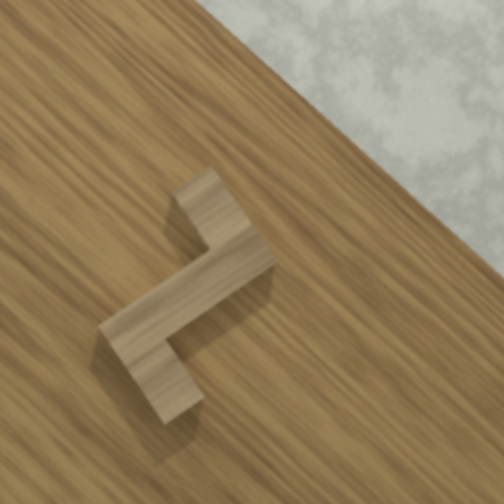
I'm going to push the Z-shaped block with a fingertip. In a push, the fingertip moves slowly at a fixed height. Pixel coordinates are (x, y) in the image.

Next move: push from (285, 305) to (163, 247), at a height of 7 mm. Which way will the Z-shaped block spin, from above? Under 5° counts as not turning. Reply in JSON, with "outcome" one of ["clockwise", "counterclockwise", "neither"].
{"outcome": "counterclockwise"}

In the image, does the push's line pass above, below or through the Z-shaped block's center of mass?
Above it

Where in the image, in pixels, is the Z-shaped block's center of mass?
(187, 294)
